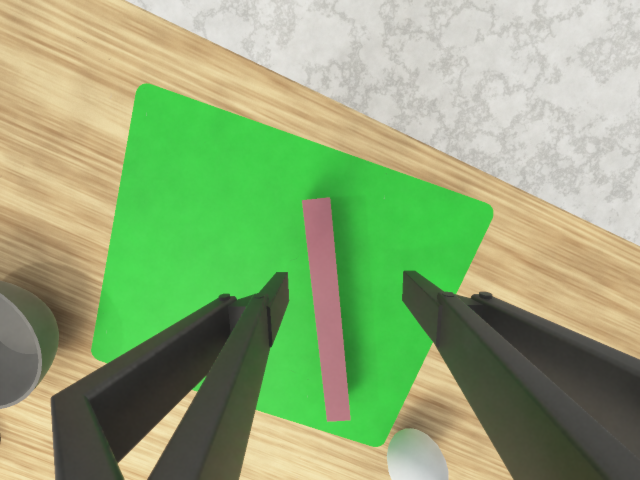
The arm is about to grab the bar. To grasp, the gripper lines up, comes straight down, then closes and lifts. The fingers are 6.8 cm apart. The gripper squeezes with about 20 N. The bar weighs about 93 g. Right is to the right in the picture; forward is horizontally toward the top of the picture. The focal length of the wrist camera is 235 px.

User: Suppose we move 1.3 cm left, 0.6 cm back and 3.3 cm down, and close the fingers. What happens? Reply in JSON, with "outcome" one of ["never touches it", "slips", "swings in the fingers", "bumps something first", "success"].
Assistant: {"outcome": "never touches it"}

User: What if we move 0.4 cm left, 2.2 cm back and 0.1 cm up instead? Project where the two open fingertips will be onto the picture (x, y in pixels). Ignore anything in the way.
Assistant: [282, 321] and [394, 320]

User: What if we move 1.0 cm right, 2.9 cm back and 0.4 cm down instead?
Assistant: [306, 328] and [413, 327]
